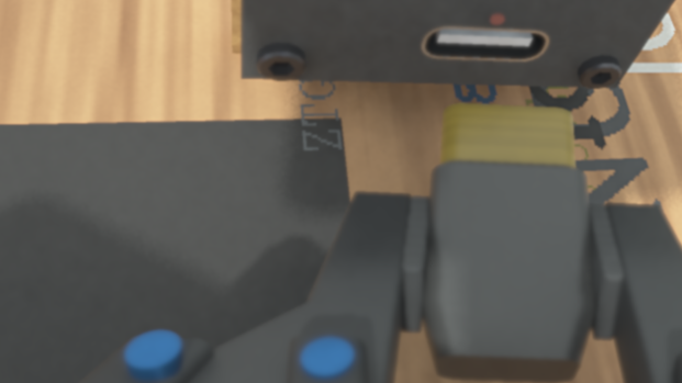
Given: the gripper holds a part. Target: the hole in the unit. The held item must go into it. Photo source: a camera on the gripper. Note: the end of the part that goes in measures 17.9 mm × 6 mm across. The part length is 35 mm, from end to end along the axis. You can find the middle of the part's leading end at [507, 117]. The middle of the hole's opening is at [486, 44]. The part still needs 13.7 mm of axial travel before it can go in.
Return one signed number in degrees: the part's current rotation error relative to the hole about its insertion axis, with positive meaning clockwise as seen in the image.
-11
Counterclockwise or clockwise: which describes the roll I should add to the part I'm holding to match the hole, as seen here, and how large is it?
Clockwise, 11°.
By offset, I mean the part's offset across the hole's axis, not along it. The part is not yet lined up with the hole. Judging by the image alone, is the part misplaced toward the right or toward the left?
Toward the right
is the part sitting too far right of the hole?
yes
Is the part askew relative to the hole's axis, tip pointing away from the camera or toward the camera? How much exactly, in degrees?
Away, 4°
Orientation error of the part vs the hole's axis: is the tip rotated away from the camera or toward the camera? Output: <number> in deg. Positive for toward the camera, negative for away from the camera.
-4
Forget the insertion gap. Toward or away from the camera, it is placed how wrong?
Too much toward the camera
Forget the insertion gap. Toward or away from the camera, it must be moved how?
Away from the camera
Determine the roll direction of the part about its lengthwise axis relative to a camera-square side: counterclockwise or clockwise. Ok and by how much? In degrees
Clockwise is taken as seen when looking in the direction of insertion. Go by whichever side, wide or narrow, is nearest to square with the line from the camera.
Clockwise, 4°
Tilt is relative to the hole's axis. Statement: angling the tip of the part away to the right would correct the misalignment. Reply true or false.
false
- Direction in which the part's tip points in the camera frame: [0.02, -0.83, 0.56]
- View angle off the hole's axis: 53°
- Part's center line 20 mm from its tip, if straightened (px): [534, 251]
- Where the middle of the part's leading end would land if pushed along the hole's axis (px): [492, 39]
